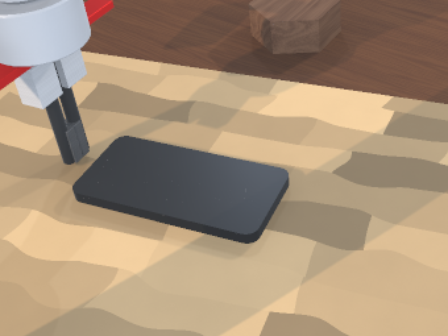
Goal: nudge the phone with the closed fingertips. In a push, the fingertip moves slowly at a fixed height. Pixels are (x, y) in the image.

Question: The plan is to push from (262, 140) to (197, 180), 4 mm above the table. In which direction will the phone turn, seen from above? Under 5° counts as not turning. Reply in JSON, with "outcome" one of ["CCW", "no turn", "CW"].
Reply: {"outcome": "CW"}
